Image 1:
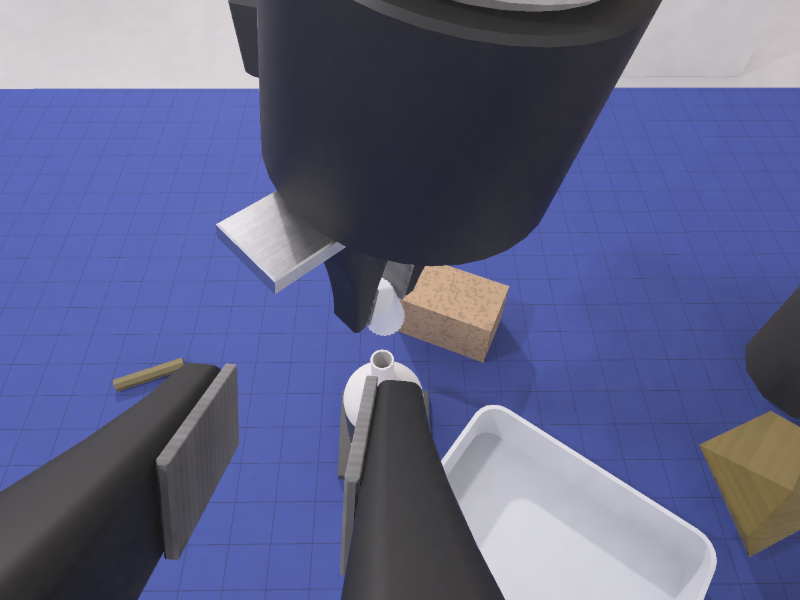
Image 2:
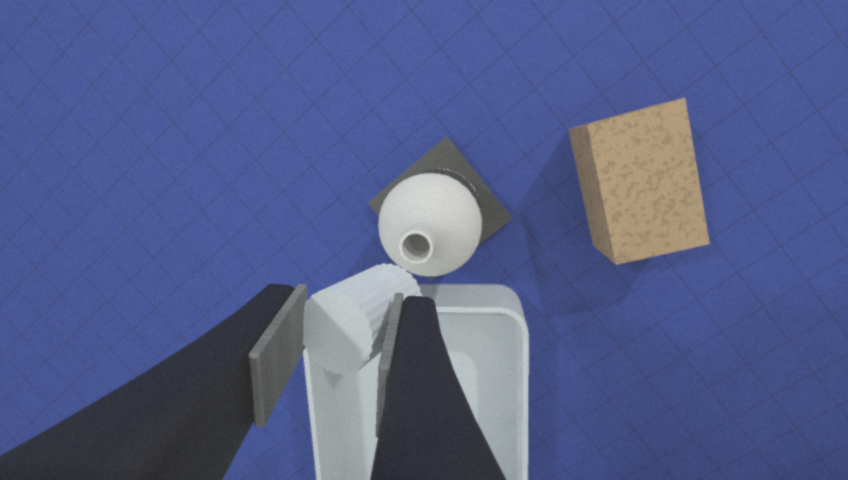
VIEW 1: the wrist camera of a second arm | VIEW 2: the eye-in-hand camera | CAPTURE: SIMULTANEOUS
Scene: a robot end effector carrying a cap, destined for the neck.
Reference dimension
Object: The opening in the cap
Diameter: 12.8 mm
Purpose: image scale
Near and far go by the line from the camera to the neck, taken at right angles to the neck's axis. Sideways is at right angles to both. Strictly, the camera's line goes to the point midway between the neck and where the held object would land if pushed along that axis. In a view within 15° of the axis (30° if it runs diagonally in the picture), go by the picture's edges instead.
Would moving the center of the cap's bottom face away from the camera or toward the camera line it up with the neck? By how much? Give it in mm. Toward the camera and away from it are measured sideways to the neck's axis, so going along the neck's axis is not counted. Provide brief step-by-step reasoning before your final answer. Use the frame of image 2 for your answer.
Image 2: leading end at [390, 298], neck at [415, 247]
Image 1: leading end at [385, 317], neck at [382, 359]
Let g be the gap along the axis, d the offset away from image 2's camera, and s the offset to the right in image 2
s ≈ 1.2 mm
In image 2 it looks 13.4 mm out along the axis: 0.26 g + 0.96 d - 0.02 s = 13.4
In image 1 it looks 17.8 mm out along the axis: 0.5 g - 0.82 d + 0.27 s = 17.8
Solving: g = 40.1 mm, d = 3.1 mm
=> 3.1 mm toward
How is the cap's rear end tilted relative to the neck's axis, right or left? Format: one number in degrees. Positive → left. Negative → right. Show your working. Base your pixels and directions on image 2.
Leading end at [390, 298]
20 mm back along its center line: [342, 328]
If it were straight, that would be at [369, 333]
The difference has a component of 26.4 px left
At about 5.17 px/mm, that's 26.4 / 5.17 = 5.1 mm
Its rear end leans asin(5.1 / 20) = 15° that way, so its leading end points right
=> +15
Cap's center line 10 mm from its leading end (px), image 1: [380, 308]
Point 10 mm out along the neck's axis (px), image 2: [411, 254]
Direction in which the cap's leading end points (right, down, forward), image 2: [0.40, -0.17, 0.90]
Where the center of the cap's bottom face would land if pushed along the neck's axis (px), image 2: [414, 256]
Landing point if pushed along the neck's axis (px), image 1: [386, 363]
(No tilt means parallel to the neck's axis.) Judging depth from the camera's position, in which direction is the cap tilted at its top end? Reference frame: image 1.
Toward the camera's position
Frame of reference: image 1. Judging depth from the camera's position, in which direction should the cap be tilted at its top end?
Away from the camera's position
